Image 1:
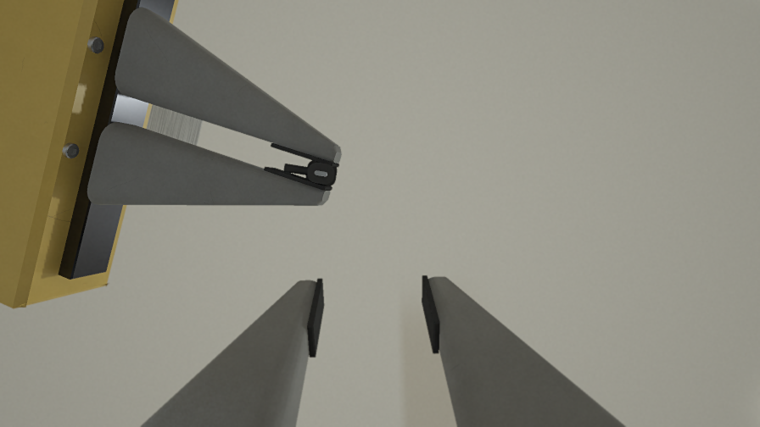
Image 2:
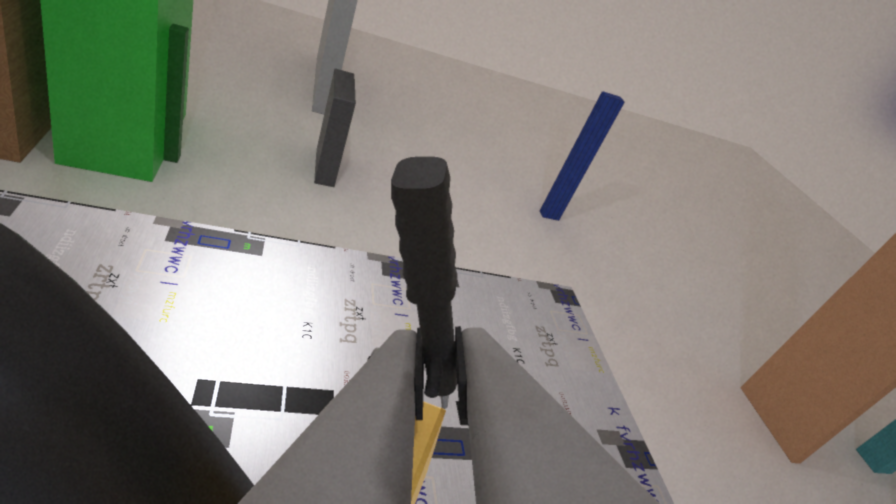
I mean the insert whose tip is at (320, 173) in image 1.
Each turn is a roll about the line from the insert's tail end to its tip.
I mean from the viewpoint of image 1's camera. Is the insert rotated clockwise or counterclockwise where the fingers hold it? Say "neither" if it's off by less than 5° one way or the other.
counterclockwise
